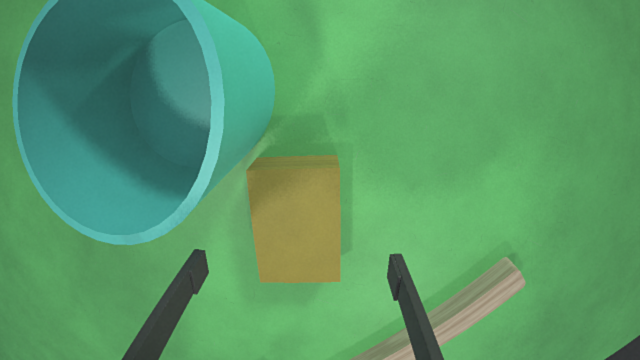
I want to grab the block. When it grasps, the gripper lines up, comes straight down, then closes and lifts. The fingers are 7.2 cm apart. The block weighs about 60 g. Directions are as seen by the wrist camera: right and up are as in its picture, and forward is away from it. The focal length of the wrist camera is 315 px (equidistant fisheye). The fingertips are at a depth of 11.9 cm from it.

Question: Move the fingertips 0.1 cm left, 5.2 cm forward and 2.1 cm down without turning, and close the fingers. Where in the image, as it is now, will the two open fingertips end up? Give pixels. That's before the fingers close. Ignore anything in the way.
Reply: (239, 274) and (365, 276)

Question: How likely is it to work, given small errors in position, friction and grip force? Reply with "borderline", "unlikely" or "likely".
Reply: borderline
